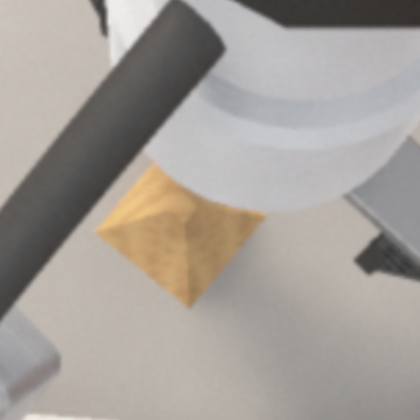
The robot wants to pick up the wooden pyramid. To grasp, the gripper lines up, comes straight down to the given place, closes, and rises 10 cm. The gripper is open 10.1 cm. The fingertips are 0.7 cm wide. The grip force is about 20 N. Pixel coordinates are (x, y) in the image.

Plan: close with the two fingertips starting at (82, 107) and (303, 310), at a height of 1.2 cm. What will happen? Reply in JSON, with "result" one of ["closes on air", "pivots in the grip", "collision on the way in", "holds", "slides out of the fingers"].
{"result": "slides out of the fingers"}
